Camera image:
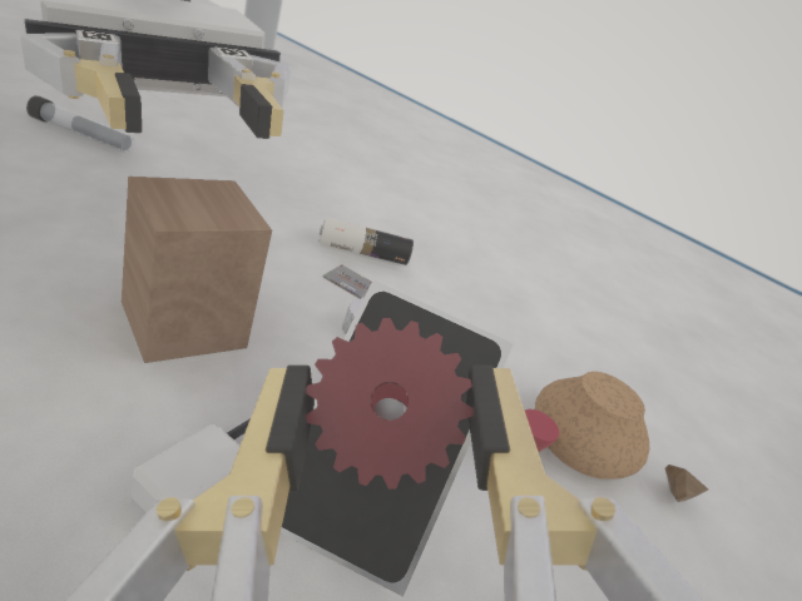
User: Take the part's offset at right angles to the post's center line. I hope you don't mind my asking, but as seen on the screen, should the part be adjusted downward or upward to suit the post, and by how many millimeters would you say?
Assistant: Downward, 3 mm
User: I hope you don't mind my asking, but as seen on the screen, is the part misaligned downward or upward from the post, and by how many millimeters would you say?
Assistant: Upward, 3 mm
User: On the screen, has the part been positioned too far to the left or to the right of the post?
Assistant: It has been positioned too far to the right.
